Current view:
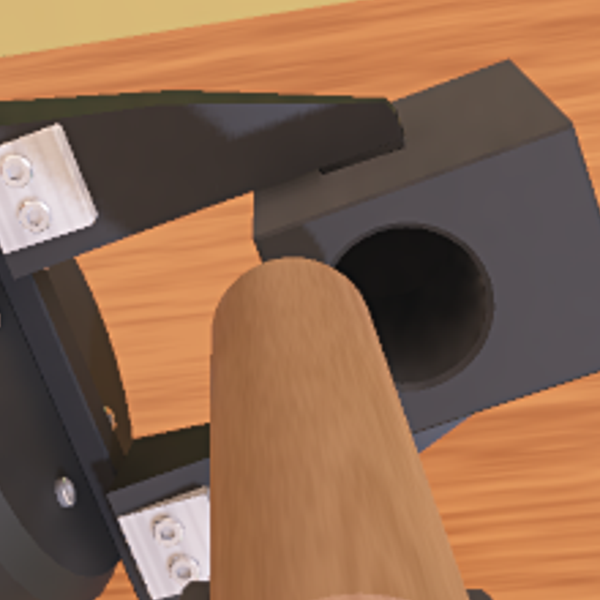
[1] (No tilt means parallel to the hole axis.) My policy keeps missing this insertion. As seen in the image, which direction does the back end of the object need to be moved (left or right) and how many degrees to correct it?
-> Left, 2 degrees

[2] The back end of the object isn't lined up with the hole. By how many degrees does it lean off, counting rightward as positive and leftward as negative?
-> +2°

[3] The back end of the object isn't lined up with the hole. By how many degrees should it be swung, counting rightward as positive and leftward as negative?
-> -2°

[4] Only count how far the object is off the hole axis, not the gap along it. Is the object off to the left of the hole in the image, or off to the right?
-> It's off to the left.

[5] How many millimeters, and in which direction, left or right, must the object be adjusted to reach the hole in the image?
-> 17.3 mm, right

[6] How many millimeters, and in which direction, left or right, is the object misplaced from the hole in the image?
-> 17.3 mm, left
